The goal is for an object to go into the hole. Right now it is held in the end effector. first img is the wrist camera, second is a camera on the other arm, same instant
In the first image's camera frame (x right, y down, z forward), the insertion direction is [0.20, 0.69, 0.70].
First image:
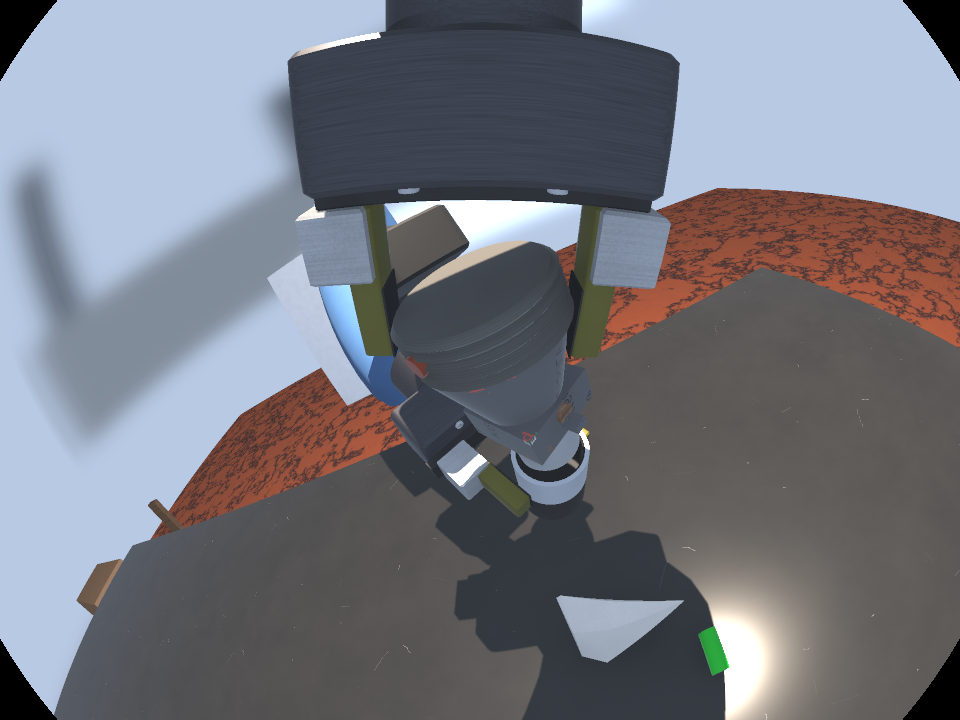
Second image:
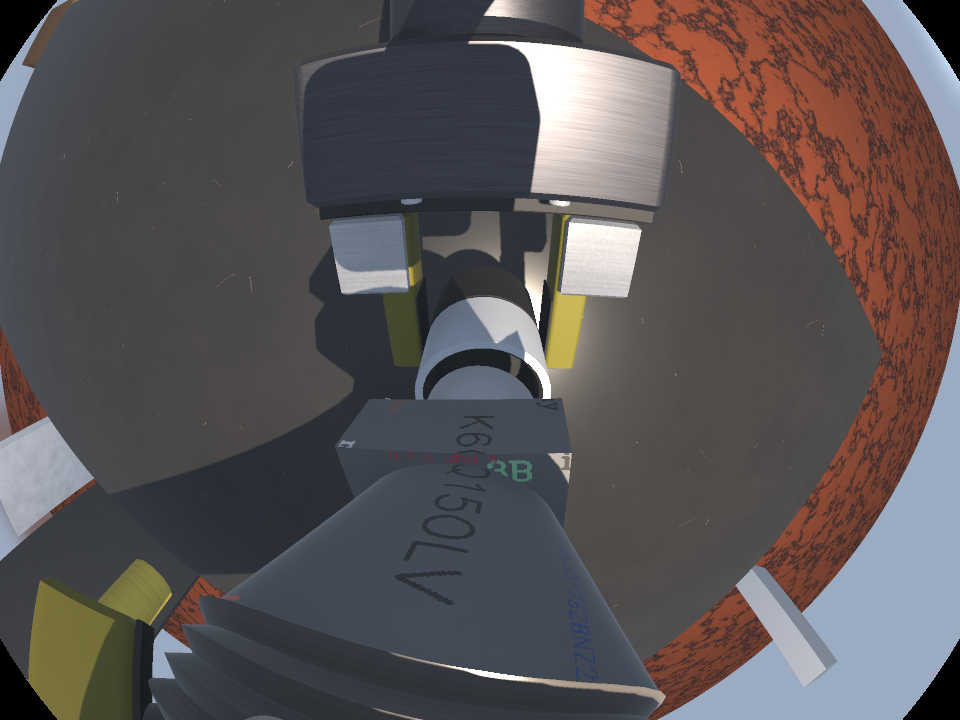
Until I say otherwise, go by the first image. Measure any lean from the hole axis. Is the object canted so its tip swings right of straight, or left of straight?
Right

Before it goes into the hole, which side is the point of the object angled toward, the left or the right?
It's angled toward the right.

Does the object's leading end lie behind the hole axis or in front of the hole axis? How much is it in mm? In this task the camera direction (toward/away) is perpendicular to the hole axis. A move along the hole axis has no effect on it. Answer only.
0.3 mm in front

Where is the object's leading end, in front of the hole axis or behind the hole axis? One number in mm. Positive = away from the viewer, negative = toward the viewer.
-0.3

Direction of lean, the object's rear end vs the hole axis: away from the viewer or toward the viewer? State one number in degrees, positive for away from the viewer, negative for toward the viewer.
+5
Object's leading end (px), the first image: (549, 444)
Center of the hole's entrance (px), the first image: (550, 450)
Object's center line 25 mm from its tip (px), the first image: (533, 412)
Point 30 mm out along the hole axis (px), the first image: (547, 415)
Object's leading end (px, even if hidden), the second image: (481, 413)
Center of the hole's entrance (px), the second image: (482, 398)
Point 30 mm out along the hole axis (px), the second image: (481, 489)
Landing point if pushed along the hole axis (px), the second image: (482, 398)
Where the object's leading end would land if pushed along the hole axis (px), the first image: (550, 450)
